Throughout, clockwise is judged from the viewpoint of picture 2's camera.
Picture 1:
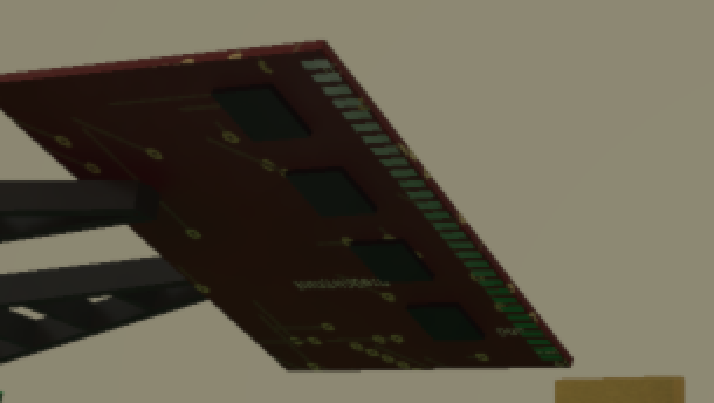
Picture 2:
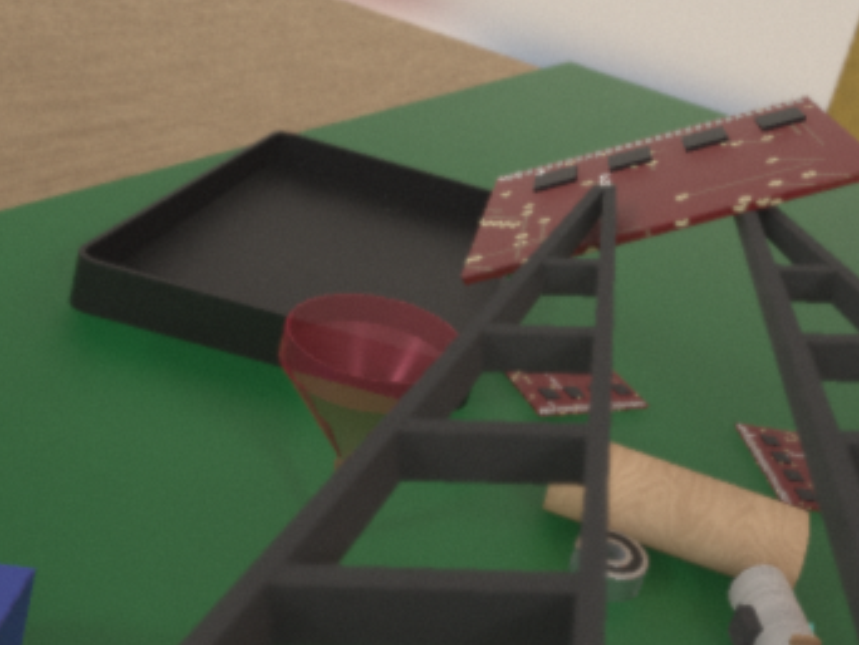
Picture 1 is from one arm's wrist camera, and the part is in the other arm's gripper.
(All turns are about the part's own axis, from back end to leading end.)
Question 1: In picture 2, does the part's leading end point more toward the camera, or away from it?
Away
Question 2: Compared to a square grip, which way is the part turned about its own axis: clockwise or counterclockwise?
Counterclockwise
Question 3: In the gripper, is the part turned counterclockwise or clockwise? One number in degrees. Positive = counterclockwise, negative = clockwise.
17
